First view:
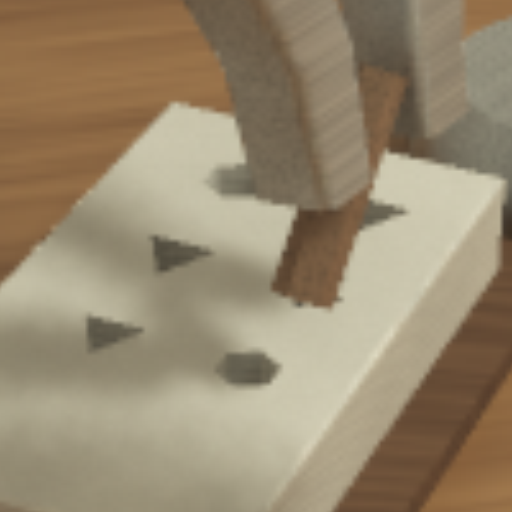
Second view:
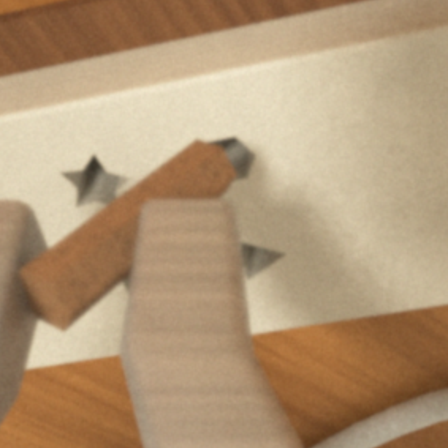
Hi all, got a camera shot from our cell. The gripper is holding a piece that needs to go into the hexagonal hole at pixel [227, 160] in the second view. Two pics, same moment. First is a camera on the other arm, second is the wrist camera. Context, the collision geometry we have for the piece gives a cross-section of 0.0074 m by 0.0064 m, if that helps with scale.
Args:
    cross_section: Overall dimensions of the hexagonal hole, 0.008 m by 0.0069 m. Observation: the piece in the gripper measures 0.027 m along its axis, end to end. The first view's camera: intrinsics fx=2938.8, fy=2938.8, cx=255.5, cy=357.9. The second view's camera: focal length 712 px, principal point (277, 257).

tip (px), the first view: (301, 299)
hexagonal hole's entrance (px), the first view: (247, 368)
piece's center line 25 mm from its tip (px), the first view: (370, 88)
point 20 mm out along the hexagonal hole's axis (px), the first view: (250, 222)
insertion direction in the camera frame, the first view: [-0.02, 0.82, 0.57]
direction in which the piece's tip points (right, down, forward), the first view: [-0.31, 0.94, 0.11]
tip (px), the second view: (211, 166)
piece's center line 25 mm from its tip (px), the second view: (61, 286)
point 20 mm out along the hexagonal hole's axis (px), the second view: (219, 251)
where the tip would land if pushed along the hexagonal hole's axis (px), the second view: (216, 119)
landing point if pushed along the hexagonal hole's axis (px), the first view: (298, 383)
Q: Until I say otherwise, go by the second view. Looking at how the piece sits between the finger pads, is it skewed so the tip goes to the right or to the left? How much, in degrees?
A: right, 31°
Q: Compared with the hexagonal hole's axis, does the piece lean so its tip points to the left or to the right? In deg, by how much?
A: right, 32°
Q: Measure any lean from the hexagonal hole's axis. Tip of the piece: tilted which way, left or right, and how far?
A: 32° to the right
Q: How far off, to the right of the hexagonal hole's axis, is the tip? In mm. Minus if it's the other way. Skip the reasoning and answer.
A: -2.0
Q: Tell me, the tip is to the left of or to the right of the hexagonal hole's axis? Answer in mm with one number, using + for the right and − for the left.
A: -2.0
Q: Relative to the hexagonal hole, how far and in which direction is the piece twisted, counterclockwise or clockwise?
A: It's twisted 12° clockwise.
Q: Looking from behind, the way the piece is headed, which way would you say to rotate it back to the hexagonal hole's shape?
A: Counterclockwise.
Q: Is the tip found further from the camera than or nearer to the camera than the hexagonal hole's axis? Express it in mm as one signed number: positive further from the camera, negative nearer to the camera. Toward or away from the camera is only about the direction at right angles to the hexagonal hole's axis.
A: -6.2
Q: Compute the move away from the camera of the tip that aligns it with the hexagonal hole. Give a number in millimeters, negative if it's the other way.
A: 6.2
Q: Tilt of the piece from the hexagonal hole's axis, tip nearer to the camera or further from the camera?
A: nearer
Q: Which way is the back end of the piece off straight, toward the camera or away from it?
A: Away from the camera, by 6°.
